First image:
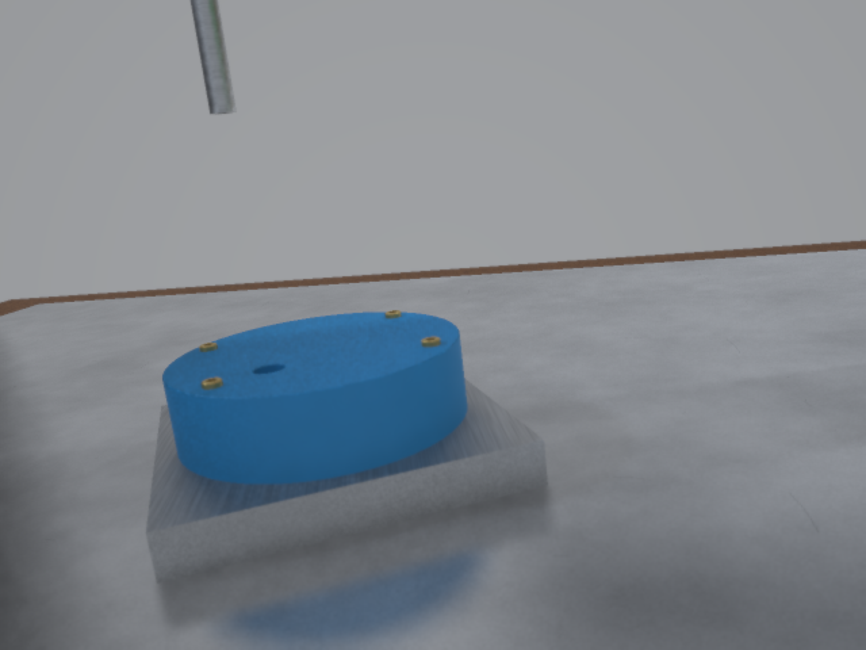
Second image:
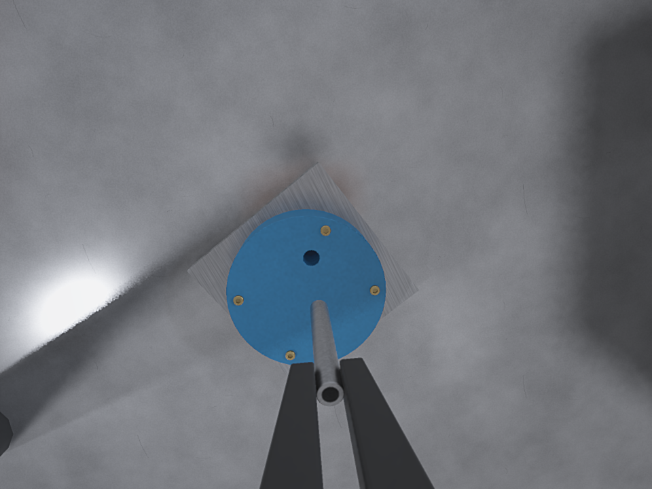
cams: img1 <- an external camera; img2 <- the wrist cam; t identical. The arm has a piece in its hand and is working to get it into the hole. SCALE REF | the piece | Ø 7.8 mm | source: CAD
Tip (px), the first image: (223, 113)
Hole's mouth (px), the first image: (268, 368)
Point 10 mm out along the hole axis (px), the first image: (263, 339)
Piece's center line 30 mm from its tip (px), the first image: (205, 6)
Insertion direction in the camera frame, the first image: [0.11, 0.97, 0.23]
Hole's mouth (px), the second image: (311, 258)
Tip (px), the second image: (318, 308)
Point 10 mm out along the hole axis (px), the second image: (311, 262)
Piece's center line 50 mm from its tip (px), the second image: (327, 374)
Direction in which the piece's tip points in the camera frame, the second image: [-0.07, -0.24, 0.97]
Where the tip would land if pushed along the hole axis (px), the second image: (312, 257)
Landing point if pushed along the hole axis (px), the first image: (267, 369)
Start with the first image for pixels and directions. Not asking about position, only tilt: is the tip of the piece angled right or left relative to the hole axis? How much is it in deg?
0°
